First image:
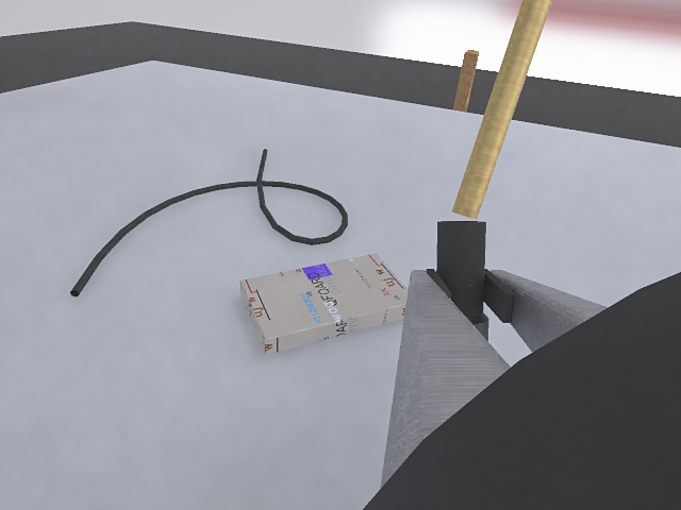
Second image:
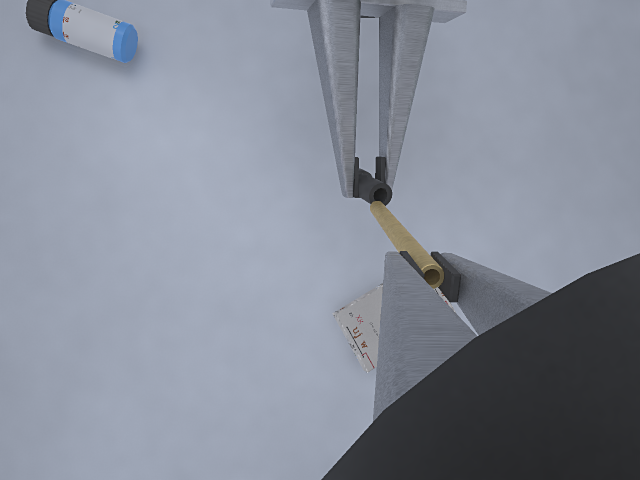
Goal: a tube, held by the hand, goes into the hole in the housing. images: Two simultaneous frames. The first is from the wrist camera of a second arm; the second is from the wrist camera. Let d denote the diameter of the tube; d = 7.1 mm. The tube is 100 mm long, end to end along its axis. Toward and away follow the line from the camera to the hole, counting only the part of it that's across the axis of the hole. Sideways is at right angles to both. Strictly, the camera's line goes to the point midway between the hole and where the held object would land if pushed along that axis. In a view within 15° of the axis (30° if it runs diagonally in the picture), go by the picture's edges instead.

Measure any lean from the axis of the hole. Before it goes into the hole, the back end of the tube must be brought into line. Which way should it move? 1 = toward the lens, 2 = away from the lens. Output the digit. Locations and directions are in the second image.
2
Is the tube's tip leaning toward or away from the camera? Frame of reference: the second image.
It's leaning away from the camera.
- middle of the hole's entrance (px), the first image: (461, 221)
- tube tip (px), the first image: (464, 215)
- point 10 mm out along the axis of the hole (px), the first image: (462, 184)
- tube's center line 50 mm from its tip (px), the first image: (527, 30)
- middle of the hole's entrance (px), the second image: (380, 195)
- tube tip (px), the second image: (376, 207)
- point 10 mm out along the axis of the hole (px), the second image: (389, 200)
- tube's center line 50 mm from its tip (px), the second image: (396, 232)
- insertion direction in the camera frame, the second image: [-0.29, -0.33, 0.90]
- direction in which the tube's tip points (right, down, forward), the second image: [-0.02, -0.26, 0.97]
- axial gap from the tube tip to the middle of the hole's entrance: 1.6 mm
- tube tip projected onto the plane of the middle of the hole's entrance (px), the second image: (375, 207)
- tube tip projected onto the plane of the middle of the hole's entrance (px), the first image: (464, 220)
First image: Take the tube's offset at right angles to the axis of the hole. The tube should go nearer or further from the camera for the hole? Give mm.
Nearer, 6.2 mm.
